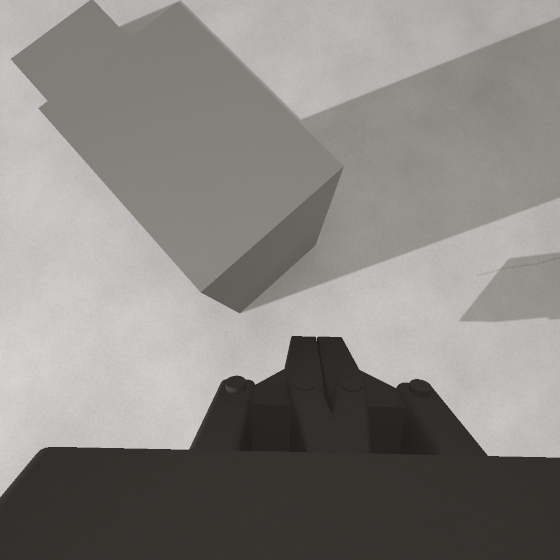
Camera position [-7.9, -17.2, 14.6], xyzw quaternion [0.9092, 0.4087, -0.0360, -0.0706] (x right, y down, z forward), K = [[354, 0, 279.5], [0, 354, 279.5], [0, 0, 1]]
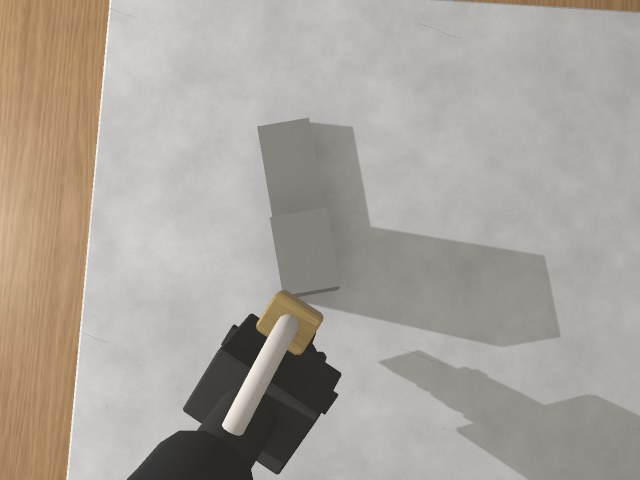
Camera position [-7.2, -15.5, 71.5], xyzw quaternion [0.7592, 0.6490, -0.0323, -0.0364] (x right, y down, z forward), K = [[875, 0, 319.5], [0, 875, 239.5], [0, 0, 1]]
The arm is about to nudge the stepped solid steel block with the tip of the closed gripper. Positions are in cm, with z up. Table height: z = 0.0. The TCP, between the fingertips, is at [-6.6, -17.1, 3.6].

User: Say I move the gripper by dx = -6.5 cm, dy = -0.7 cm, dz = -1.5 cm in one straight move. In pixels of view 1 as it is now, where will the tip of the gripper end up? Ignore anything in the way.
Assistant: [178, 239]

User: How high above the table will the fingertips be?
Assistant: 2.1 cm

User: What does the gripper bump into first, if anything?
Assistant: The stepped solid steel block
